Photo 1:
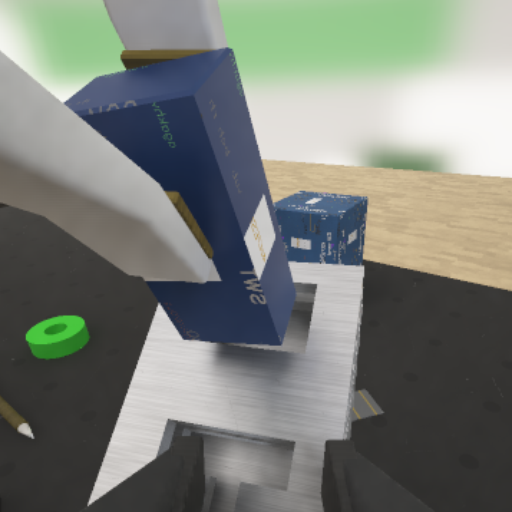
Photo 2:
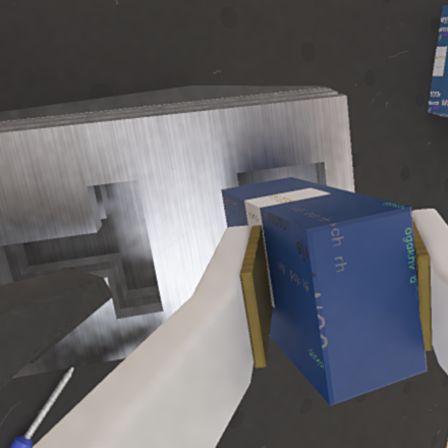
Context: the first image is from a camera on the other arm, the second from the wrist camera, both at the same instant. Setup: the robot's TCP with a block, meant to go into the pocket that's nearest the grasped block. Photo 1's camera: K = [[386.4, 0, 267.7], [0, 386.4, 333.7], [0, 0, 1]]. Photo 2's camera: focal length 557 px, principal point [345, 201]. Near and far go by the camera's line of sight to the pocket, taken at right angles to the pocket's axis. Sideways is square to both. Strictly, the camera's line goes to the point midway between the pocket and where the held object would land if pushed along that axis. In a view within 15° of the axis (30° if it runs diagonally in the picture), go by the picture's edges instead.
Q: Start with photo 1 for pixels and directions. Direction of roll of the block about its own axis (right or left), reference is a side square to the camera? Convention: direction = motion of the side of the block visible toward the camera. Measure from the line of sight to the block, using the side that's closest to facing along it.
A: Left
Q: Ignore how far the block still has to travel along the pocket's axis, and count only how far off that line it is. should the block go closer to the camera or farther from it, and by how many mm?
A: farther from the camera, 6 mm
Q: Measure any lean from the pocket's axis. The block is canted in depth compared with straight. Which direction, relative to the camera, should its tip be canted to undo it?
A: Away from the camera
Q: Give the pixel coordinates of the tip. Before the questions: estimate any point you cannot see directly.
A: [240, 318]
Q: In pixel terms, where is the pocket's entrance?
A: [256, 312]
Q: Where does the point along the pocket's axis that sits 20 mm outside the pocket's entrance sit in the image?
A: [243, 282]
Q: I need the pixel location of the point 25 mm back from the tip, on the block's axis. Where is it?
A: [214, 260]
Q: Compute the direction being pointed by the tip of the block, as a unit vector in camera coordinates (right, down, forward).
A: [0.24, 0.63, 0.74]
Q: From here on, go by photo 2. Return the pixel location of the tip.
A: [264, 238]
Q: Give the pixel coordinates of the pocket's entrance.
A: [288, 227]
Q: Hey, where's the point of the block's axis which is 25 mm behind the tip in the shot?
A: [292, 255]
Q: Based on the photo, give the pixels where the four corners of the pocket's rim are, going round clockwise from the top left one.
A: [236, 173], [324, 161], [335, 277], [253, 291]
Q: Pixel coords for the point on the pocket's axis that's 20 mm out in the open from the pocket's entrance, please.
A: [295, 249]
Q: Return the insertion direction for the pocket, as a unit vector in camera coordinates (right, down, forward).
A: [-0.20, -0.26, 0.94]
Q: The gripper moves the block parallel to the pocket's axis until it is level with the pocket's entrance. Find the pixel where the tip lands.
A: [262, 227]
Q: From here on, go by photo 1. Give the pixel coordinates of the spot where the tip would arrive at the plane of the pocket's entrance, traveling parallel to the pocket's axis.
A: [248, 332]
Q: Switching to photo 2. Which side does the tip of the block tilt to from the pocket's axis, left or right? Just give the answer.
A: Left
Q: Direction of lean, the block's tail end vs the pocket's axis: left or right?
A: Right
